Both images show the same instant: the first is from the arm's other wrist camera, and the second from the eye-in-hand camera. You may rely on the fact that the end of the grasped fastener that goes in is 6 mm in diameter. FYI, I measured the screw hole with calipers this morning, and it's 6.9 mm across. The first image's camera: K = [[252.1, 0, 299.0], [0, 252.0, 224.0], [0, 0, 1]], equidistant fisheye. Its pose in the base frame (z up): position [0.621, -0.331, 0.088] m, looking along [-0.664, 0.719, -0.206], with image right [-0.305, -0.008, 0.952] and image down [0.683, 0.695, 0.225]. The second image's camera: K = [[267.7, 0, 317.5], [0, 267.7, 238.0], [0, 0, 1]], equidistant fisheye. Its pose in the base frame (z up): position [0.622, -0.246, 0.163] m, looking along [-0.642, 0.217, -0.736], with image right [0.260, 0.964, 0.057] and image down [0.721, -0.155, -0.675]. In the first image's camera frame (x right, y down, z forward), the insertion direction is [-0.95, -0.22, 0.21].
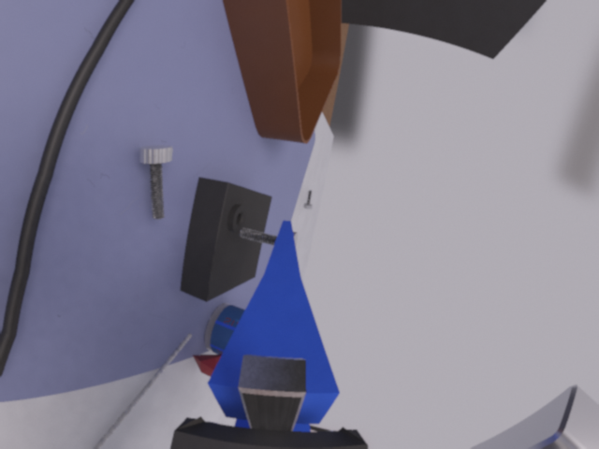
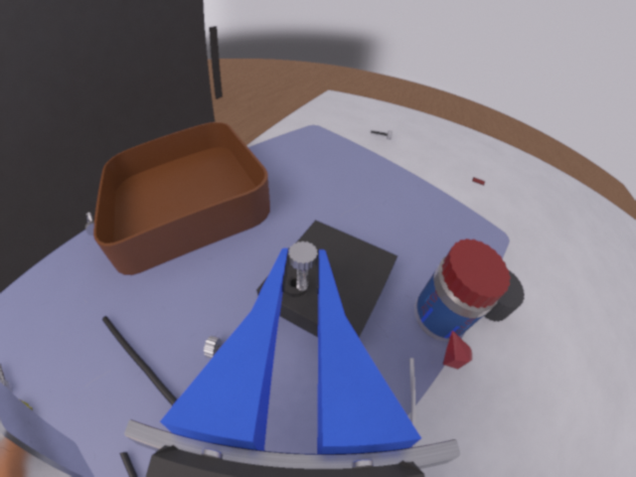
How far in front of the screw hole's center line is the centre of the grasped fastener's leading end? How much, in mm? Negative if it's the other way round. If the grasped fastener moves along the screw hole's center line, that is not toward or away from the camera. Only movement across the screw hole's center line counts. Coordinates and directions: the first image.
2
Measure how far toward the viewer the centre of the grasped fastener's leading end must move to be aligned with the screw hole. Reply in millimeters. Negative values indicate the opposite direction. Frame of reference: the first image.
-2
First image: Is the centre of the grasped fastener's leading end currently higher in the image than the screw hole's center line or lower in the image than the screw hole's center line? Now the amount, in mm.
lower, 7 mm
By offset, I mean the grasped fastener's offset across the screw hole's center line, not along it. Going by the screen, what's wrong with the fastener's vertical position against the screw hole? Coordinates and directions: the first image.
It's low
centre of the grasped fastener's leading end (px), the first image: (242, 232)
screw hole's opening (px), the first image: (240, 219)
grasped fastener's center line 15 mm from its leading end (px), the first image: (266, 238)
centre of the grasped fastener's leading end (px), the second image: (302, 286)
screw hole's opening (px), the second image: (295, 281)
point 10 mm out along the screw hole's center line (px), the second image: (295, 272)
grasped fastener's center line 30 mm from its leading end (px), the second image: (302, 253)
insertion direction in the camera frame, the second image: [-0.06, 0.67, 0.74]
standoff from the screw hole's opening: 5 mm
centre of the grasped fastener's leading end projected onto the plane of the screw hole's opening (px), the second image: (302, 290)
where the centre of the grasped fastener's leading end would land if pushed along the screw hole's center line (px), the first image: (235, 230)
